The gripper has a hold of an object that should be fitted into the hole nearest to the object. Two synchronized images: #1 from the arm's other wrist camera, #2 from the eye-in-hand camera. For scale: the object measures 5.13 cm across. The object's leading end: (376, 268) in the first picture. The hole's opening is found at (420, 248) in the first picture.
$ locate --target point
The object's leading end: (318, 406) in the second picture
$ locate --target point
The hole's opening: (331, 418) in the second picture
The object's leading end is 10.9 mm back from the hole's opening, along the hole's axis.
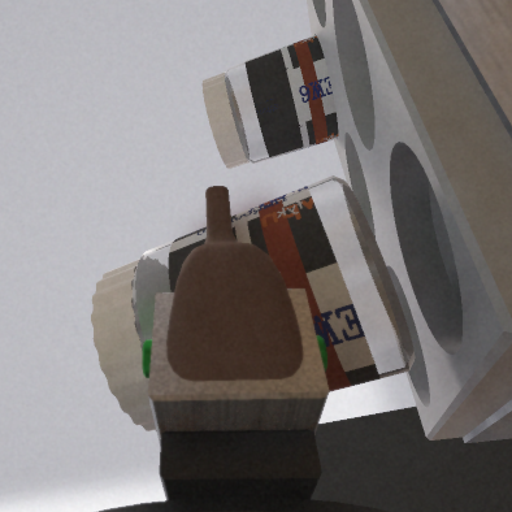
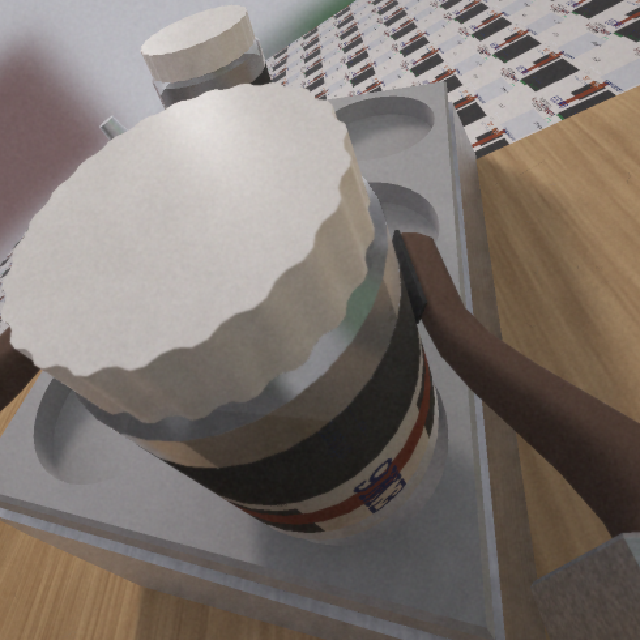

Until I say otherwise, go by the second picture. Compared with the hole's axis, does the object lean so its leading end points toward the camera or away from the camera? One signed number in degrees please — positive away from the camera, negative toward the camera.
2
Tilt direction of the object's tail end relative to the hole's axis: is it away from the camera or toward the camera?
Toward
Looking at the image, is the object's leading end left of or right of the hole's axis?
Left
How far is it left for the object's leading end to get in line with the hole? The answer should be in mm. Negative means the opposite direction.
-1.9
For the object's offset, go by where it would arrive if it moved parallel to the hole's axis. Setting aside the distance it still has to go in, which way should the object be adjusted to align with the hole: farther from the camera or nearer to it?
Farther
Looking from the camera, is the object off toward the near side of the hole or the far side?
Near side
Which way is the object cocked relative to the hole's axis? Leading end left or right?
Right
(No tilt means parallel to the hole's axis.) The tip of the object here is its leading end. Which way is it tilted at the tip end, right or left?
right
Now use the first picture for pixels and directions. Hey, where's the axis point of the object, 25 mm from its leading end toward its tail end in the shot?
(280, 300)
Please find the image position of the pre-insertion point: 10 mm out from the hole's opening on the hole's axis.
(377, 257)
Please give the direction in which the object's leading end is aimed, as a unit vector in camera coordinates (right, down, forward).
[0.89, -0.34, -0.30]
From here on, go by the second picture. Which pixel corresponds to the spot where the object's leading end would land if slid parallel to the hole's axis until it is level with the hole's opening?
(327, 427)
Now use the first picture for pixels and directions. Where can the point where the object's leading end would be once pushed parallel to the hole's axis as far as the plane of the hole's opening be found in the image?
(423, 258)
